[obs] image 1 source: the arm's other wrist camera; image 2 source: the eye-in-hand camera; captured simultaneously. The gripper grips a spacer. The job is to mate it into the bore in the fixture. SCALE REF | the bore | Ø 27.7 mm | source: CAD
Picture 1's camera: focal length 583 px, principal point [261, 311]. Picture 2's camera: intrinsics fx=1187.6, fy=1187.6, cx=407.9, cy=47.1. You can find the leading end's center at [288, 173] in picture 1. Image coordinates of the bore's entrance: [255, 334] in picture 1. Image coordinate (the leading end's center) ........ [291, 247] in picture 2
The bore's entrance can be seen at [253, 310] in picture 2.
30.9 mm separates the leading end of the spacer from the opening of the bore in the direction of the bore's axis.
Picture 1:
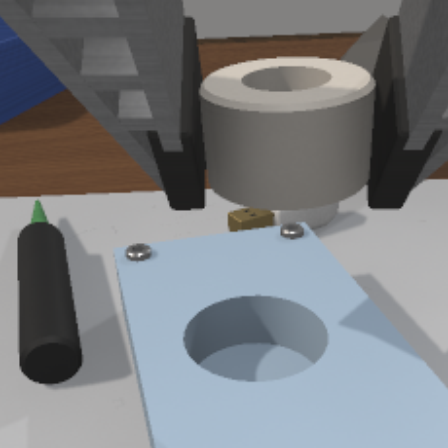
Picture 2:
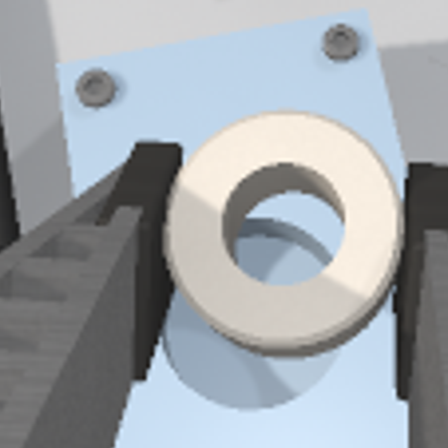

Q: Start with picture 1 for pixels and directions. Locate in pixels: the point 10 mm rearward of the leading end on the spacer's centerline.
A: [286, 113]

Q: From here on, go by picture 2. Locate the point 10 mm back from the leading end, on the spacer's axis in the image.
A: [286, 232]

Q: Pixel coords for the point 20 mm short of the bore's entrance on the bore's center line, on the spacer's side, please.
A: [248, 285]

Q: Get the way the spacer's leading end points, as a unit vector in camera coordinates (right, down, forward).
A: [-0.03, 0.33, 0.94]

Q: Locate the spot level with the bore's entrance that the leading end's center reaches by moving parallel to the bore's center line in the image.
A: [293, 292]

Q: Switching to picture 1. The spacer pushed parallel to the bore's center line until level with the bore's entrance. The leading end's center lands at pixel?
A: [283, 324]

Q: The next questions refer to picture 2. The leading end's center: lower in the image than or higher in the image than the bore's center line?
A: Higher

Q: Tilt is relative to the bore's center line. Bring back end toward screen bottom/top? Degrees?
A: Toward screen top, 2°

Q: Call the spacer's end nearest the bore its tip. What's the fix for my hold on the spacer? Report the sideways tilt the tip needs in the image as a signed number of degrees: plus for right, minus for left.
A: -3°

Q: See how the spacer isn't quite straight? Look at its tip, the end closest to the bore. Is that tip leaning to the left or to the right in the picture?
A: Right
